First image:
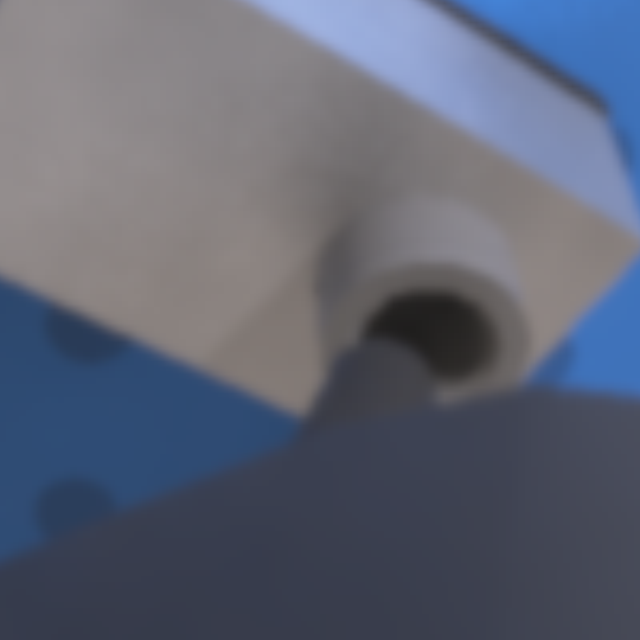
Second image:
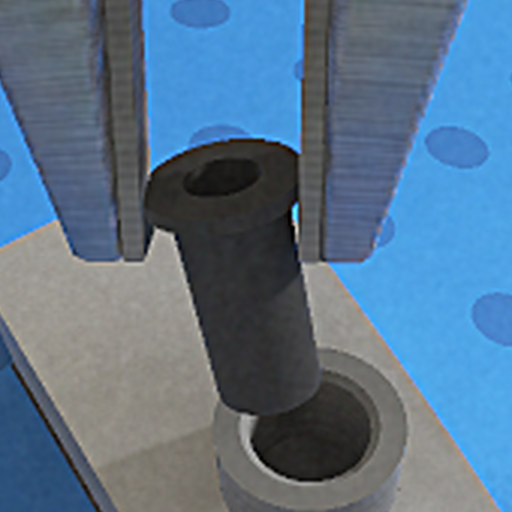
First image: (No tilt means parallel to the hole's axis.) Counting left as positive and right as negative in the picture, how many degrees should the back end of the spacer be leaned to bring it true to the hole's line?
-14°
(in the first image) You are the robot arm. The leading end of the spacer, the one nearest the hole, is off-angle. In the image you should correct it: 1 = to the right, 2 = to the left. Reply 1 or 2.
2
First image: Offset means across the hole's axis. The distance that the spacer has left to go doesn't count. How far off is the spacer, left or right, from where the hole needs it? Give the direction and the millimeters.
5 mm left
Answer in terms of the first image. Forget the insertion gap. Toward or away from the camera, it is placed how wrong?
Too much toward the camera
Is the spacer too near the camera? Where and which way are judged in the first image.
Yes
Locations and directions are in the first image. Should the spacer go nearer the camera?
No
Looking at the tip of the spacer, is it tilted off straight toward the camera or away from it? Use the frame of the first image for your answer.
Away
